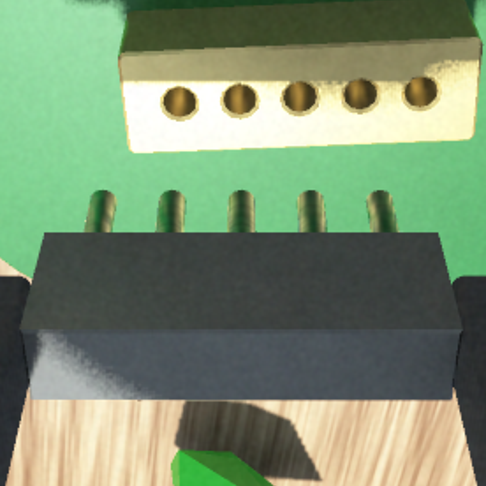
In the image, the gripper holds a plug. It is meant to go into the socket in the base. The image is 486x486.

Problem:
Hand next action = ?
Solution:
Twist the plug 3 degrees counterclockwise, as seen from its rear end. Move the plug 7.8 mm right and 0.8 mm closer to the camera. Then slide it straight in.

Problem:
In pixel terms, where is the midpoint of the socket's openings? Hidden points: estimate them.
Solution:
[300, 98]

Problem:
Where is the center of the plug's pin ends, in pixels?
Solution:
[241, 201]

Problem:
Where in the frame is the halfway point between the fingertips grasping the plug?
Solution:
[241, 310]

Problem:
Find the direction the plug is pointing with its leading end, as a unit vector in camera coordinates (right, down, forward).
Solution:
[0.00, -0.59, 0.81]

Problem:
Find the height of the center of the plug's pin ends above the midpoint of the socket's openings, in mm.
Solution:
22.8

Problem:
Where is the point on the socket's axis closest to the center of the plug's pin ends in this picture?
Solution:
[308, 192]

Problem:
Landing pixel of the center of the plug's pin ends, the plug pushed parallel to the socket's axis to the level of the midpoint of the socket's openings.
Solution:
[241, 107]

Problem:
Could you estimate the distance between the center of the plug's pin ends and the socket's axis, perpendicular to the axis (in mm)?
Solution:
7.9
